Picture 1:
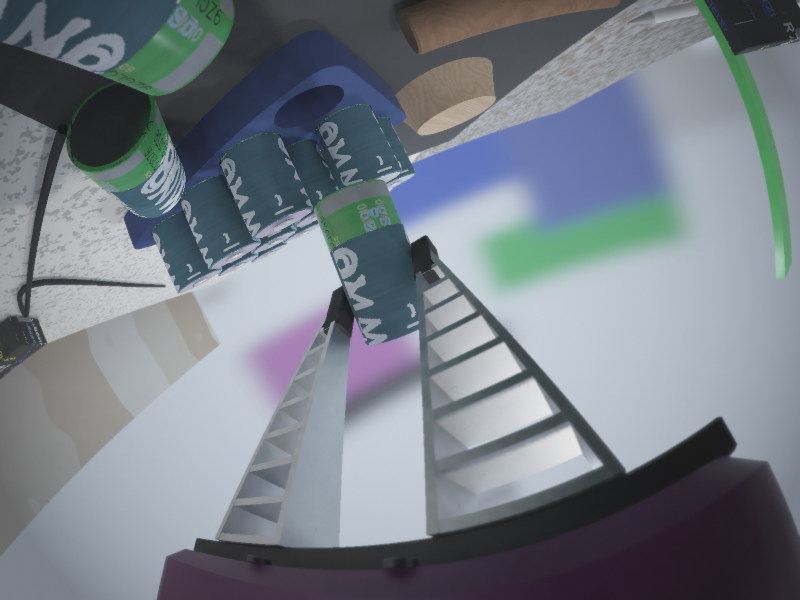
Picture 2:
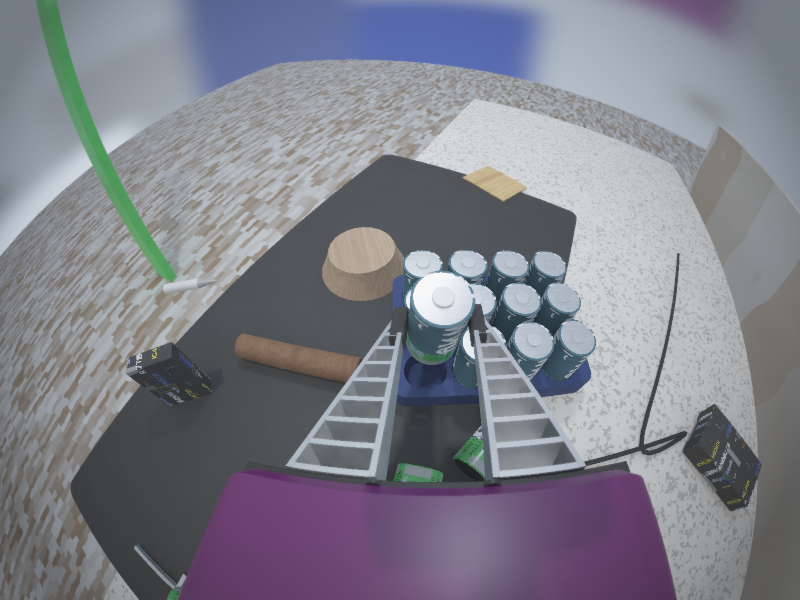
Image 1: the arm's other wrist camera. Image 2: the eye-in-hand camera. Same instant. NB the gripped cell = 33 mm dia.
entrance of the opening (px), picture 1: (309, 107)
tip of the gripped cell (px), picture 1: (349, 196)
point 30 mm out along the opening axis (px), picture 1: (336, 162)
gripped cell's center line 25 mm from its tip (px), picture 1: (370, 250)
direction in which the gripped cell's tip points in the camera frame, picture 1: [-0.37, -0.93, -0.04]
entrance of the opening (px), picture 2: (425, 370)
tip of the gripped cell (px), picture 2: (431, 341)
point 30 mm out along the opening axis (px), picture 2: (428, 352)
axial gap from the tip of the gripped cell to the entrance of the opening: 46.5 mm
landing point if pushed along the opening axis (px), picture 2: (426, 371)
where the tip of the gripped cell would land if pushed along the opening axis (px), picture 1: (307, 108)
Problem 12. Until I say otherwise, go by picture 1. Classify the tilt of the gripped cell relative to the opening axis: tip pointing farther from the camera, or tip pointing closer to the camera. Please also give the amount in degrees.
8 degrees farther
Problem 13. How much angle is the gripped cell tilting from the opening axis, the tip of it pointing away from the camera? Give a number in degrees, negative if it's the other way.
+8
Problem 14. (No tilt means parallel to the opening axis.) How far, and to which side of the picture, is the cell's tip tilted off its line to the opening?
4° to the right
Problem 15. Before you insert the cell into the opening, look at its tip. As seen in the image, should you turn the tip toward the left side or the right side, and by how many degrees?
The left side, 4 degrees
